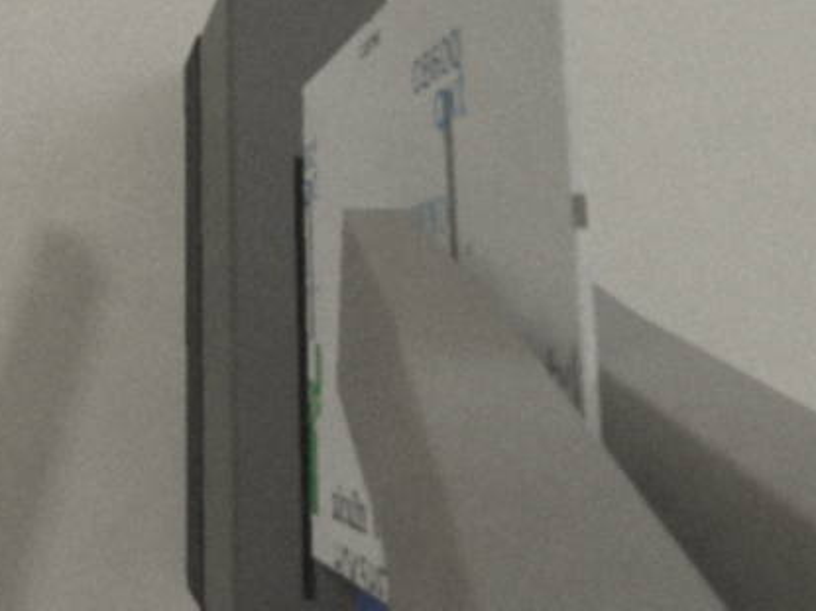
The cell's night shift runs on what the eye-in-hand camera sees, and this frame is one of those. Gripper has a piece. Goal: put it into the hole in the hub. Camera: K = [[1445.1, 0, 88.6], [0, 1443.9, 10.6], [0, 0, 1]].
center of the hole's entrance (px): (304, 371)
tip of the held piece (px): (311, 312)
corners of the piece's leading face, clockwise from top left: (303, 98), (310, 99), (320, 542), (312, 542)
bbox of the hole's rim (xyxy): [294, 164, 316, 594]
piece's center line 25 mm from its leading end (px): (358, 303)
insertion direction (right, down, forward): [-0.02, 0.25, 0.97]
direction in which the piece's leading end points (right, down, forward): [-0.04, 0.24, 0.97]
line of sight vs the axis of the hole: 9.4°
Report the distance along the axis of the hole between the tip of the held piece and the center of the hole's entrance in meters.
Can't tell exactly when looking along the axis: about 0.000 to 0.019 m. A look from the side would help.
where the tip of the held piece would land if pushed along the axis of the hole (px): (291, 317)
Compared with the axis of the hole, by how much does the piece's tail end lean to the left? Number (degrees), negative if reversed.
-1.3
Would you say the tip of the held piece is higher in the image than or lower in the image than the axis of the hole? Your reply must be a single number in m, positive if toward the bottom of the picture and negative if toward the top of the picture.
-0.007
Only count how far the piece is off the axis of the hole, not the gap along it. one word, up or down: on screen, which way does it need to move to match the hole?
down
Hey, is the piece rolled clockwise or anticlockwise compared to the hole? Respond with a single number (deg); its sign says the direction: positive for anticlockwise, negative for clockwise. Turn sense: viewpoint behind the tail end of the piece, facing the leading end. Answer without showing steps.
-0.2
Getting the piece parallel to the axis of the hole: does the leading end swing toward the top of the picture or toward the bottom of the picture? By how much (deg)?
0.4° down
